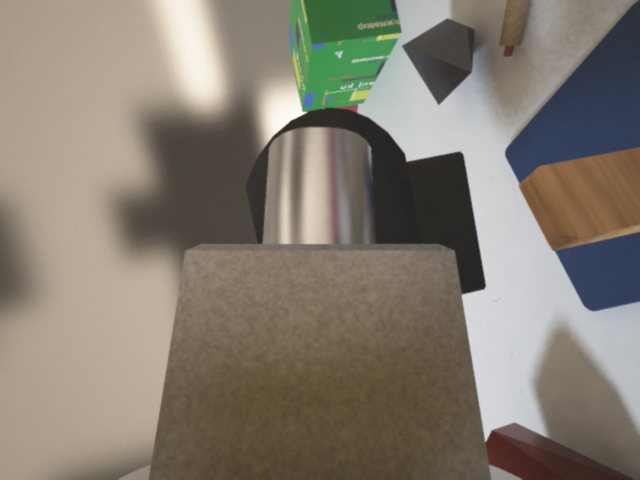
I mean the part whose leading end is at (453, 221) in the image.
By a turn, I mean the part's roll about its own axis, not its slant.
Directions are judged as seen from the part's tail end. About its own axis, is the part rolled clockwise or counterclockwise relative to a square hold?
clockwise

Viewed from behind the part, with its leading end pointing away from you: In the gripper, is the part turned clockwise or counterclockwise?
clockwise
